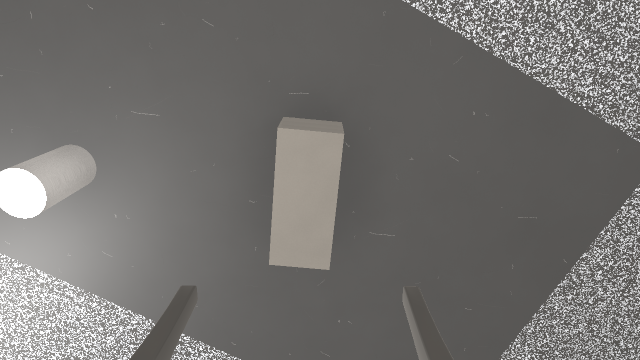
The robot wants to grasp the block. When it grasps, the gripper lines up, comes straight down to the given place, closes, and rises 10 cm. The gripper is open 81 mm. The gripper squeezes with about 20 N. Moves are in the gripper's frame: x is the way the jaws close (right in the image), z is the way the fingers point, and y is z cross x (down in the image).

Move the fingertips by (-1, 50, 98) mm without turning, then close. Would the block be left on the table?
Yes
